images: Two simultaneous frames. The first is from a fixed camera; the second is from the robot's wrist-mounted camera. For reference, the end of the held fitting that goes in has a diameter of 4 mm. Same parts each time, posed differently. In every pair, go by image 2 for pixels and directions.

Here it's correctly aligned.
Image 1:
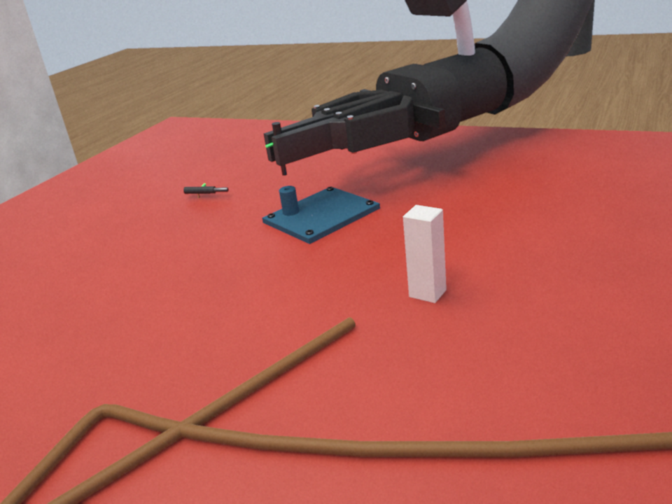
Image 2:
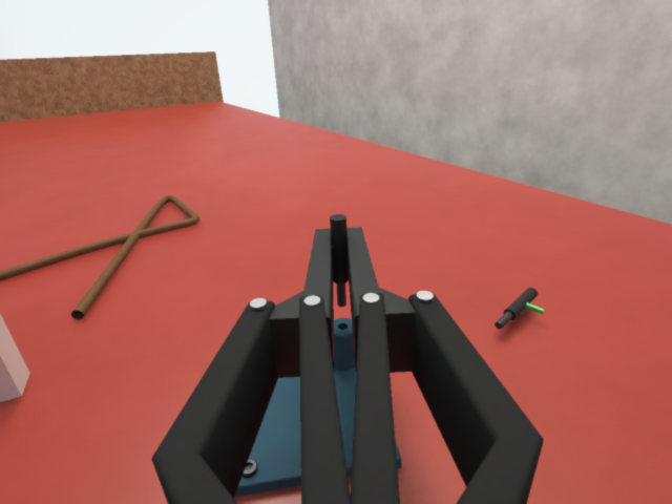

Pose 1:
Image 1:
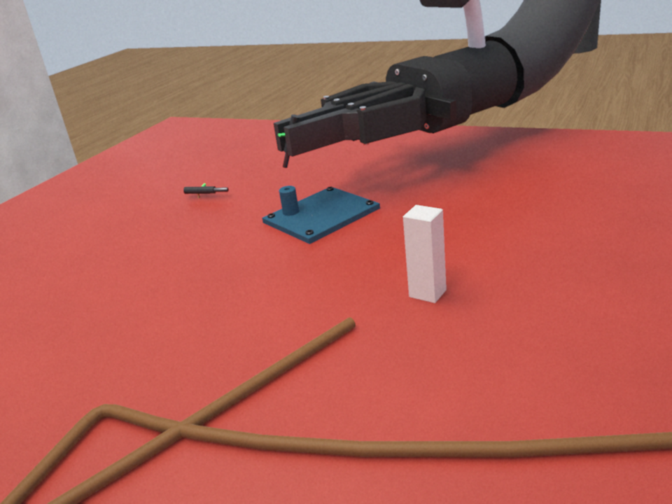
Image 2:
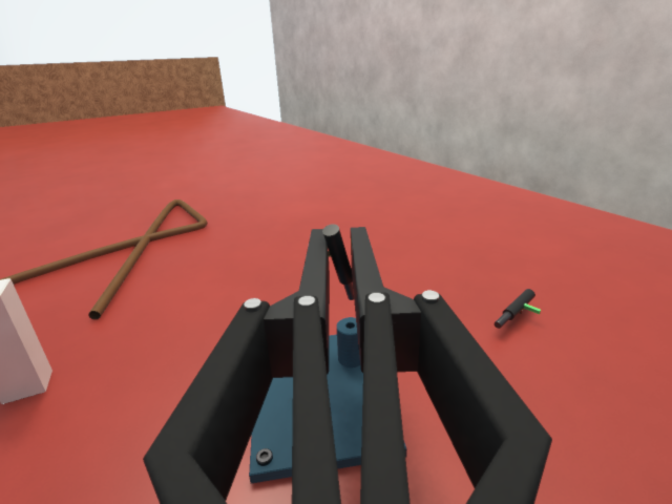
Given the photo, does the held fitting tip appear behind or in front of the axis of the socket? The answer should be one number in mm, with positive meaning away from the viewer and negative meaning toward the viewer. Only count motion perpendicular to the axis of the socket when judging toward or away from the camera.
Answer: -1.9

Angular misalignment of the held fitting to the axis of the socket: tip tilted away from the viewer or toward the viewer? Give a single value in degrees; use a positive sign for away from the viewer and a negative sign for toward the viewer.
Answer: +17

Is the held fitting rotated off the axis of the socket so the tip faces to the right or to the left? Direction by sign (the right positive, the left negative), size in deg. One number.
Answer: +10
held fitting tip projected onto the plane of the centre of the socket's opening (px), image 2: [352, 327]
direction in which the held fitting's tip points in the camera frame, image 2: [0.21, 0.72, 0.66]
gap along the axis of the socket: 16.9 mm
